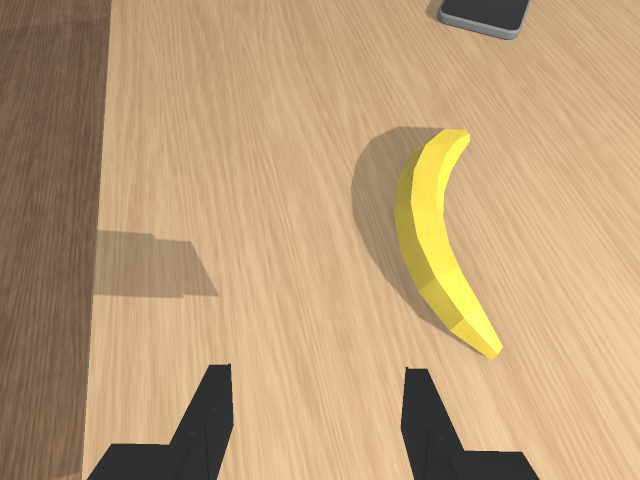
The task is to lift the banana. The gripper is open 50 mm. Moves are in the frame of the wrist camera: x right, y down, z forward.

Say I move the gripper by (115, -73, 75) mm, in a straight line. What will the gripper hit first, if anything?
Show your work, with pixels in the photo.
Path of the gripper's tip: (317, 396) to (553, 185)
Height above the table: 70 mm to 42 mm
Nothing is in the way.
Answer: Nothing

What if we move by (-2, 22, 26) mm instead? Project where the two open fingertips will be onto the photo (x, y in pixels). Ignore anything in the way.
(243, 427) and (382, 430)

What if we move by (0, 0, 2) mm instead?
(233, 392) and (401, 395)
